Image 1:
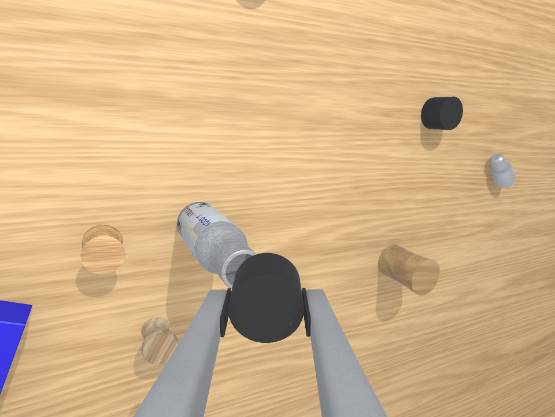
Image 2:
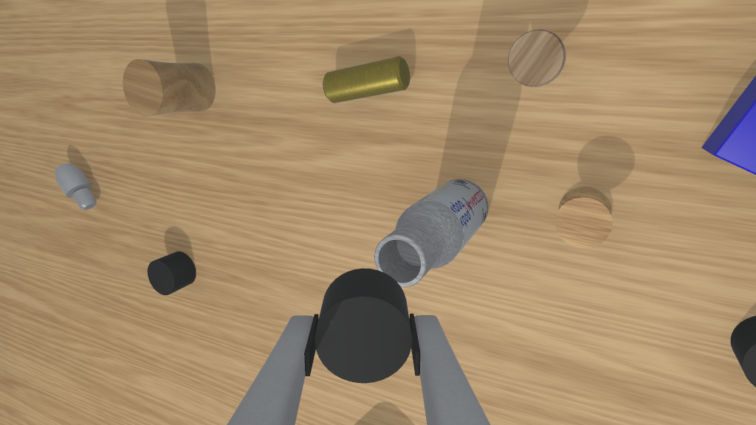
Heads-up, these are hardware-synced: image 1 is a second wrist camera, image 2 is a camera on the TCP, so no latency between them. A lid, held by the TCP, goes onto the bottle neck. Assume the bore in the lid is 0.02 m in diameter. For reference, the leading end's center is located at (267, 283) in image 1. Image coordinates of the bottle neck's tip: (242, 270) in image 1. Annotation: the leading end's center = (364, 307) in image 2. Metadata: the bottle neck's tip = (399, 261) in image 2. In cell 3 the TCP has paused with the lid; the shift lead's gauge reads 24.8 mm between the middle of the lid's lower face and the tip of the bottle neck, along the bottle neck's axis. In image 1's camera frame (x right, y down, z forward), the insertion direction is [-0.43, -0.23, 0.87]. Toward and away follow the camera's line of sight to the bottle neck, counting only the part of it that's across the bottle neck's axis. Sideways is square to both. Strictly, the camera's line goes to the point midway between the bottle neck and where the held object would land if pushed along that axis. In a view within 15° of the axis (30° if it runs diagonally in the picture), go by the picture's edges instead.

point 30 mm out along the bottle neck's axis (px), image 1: (272, 302)
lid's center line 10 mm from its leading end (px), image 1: (266, 296)
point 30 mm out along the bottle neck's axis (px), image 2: (357, 298)
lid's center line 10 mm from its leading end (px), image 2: (364, 324)
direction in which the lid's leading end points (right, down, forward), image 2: [-0.01, -0.26, 0.96]
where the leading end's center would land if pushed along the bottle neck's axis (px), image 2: (397, 275)
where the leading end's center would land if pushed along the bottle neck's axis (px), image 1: (243, 259)
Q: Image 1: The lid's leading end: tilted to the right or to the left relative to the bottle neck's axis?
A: right
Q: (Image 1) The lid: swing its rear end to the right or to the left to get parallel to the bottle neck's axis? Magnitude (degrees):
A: 20° right
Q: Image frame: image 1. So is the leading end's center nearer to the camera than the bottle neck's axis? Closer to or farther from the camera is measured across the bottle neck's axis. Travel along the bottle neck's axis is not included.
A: yes
